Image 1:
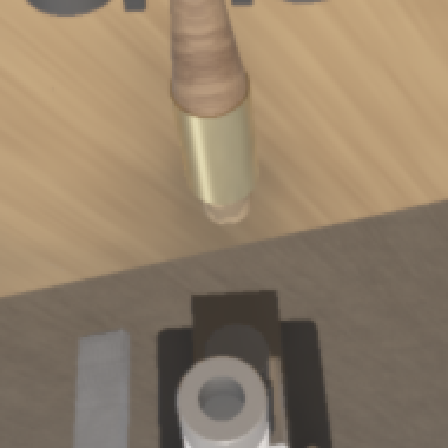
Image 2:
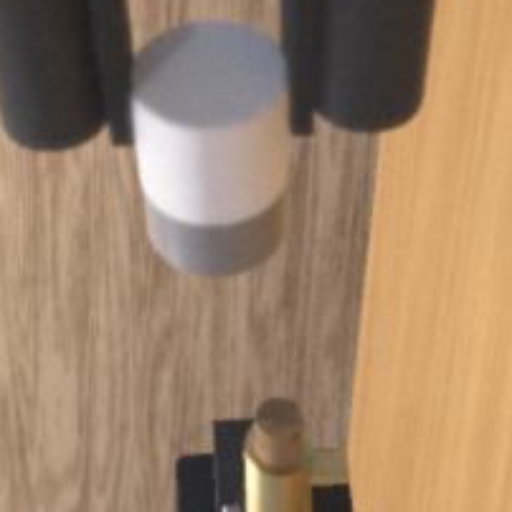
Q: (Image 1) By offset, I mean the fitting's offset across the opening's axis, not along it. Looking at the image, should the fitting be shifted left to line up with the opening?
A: Yes
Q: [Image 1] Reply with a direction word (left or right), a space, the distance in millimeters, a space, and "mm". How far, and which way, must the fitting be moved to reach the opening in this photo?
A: left 4.0 mm
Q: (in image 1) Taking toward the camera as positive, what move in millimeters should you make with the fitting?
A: 7.3 mm
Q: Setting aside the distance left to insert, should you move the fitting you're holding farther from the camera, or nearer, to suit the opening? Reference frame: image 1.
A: Nearer
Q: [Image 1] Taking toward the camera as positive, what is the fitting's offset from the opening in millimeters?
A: -7.3 mm
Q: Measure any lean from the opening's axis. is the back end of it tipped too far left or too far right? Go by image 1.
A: left
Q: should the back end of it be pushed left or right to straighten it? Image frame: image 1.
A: right
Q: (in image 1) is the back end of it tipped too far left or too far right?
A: left
